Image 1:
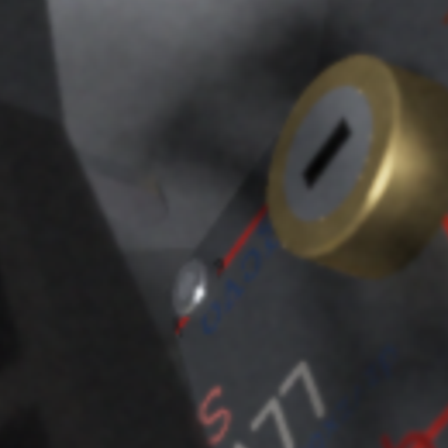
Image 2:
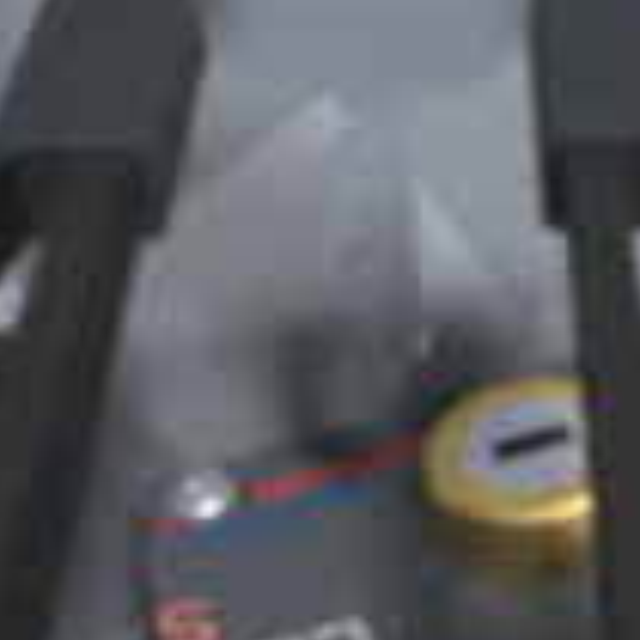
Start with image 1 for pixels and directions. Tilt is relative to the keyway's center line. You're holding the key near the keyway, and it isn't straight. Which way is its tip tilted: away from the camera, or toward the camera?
away

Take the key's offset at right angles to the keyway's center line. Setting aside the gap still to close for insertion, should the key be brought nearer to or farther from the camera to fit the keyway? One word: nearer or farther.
nearer

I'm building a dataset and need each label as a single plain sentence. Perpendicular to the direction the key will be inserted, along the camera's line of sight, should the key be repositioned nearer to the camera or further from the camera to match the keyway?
It should be repositioned nearer to the camera.

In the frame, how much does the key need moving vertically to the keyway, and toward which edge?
9.6 mm, toward the top edge

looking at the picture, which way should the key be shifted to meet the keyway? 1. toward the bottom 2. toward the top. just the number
2

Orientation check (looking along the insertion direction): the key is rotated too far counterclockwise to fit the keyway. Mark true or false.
False

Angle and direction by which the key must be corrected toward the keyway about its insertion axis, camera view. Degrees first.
16° counterclockwise
